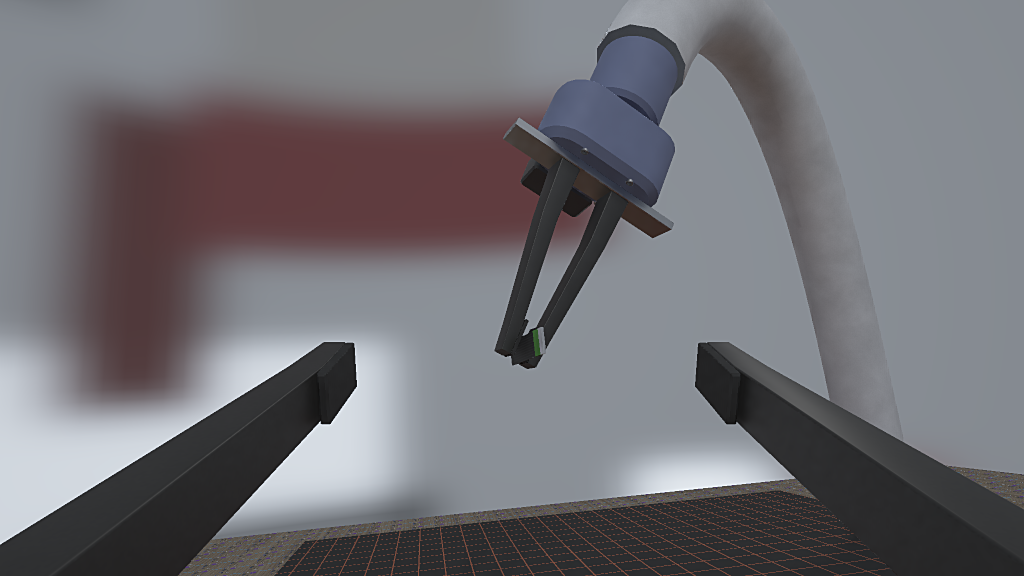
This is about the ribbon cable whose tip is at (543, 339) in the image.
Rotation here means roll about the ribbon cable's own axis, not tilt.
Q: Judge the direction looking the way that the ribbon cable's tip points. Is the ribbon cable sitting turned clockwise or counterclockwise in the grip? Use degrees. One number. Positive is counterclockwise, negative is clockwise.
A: -29
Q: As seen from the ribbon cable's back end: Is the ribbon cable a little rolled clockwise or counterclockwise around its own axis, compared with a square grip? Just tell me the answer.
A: Clockwise
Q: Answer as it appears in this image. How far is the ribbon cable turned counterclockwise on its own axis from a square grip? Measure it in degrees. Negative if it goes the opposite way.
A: 29
